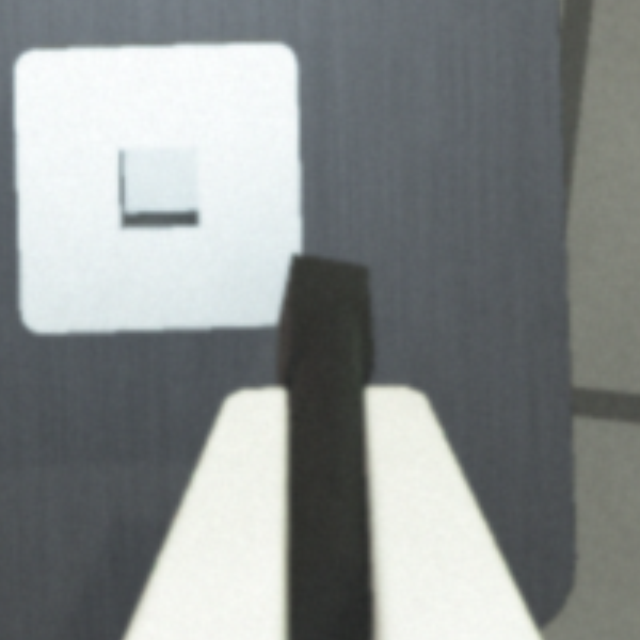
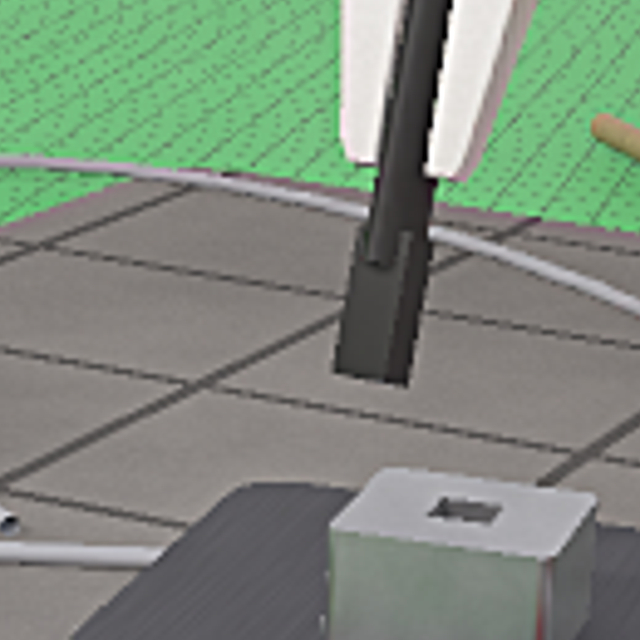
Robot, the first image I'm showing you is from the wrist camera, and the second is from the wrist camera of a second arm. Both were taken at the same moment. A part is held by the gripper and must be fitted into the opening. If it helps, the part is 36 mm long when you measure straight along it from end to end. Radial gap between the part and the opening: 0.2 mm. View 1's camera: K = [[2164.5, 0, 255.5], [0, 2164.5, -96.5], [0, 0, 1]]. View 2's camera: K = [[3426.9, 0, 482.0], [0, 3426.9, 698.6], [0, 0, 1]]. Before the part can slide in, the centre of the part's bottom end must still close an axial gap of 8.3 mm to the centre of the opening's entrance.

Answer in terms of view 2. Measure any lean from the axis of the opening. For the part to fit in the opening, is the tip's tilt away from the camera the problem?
No
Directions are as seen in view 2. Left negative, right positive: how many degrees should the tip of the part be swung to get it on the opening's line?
7°
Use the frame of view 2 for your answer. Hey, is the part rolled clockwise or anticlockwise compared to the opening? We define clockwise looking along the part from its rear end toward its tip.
clockwise
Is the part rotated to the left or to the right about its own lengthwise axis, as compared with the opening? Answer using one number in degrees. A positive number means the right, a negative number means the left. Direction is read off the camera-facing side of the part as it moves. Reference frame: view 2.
-12
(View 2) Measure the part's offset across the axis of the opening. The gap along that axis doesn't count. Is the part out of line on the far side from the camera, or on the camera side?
On the far side from the camera, 8 mm.
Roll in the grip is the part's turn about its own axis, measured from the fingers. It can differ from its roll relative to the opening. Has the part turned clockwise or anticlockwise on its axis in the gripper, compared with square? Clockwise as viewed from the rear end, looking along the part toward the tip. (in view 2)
clockwise
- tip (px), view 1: x=322, y=292
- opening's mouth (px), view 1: x=158, y=188
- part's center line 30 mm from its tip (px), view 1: x=328, y=566
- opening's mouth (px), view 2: x=466, y=510
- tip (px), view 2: x=369, y=380
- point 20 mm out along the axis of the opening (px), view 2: x=482, y=274
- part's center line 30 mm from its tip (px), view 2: x=435, y=25
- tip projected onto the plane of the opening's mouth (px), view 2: x=364, y=474
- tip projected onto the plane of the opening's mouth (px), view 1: x=315, y=272
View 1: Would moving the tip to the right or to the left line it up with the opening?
left
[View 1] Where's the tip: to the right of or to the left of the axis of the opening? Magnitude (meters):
right, 0.011 m
